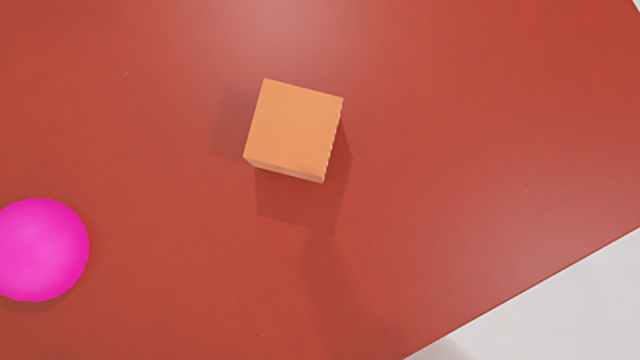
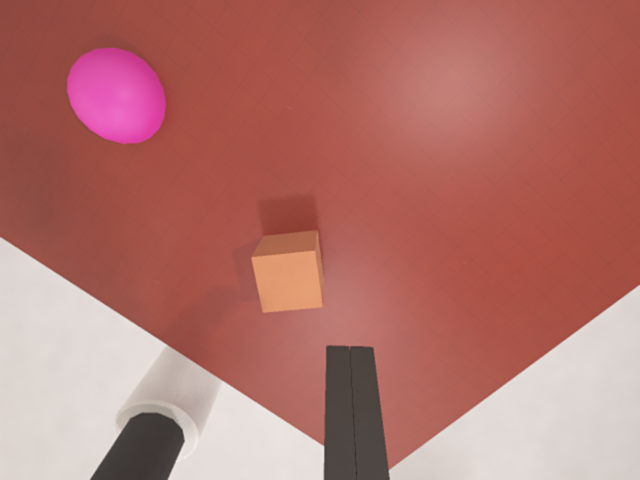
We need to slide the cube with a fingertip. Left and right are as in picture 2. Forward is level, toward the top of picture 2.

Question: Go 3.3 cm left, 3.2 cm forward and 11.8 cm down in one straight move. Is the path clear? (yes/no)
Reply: yes
